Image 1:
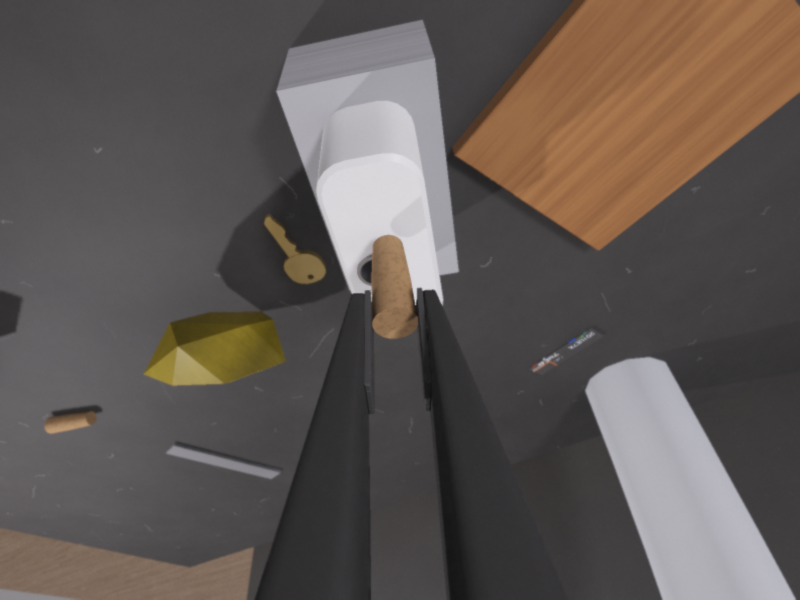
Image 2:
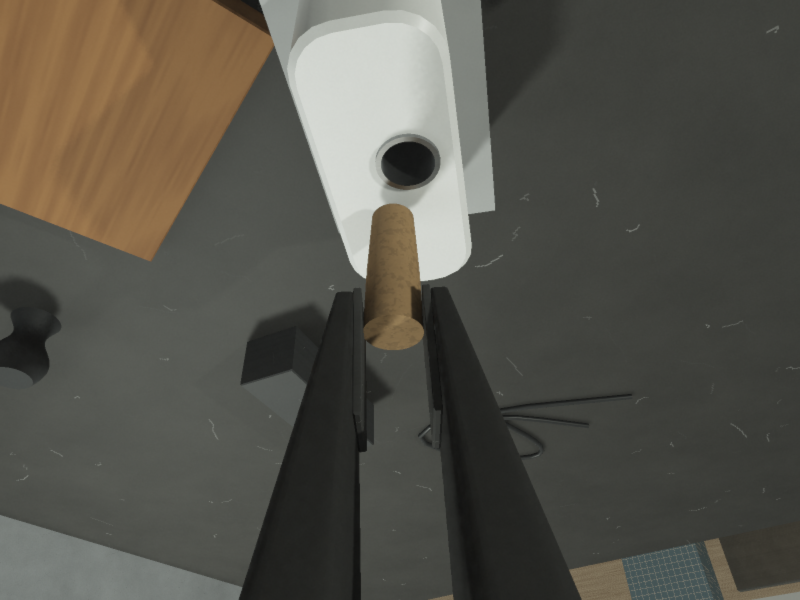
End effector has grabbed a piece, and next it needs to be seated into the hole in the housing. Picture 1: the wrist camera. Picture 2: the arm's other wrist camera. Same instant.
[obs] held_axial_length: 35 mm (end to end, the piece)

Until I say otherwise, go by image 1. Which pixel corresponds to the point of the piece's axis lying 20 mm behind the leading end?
(391, 287)
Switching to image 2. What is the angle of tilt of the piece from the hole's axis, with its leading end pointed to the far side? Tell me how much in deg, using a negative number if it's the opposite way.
-2
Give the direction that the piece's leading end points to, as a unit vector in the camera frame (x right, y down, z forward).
[-0.01, -0.78, 0.62]
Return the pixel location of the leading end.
(392, 219)
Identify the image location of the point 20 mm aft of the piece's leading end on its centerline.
(393, 279)
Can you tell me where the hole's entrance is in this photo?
(408, 164)
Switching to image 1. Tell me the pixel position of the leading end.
(387, 247)
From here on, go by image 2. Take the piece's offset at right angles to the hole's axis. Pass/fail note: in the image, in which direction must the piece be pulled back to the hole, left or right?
Right
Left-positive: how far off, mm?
4.3 mm
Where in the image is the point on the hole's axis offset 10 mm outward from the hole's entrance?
(409, 191)
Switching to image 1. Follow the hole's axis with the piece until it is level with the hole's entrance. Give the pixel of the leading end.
(387, 241)
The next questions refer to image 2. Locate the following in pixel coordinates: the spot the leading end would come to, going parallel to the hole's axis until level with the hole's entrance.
(392, 210)
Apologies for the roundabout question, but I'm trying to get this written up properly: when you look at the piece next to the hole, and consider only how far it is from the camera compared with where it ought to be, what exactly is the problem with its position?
It's too far from the camera
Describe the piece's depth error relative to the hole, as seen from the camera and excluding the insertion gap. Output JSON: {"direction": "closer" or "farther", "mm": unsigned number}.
{"direction": "farther", "mm": 14.2}
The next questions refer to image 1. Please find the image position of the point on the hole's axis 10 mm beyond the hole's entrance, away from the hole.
(378, 291)
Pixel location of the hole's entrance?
(378, 272)
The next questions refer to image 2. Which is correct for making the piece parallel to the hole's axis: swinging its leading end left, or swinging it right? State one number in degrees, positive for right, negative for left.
-1
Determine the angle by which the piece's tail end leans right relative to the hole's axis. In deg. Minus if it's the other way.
-1
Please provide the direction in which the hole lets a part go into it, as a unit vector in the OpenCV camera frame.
[-0.03, -0.76, 0.65]
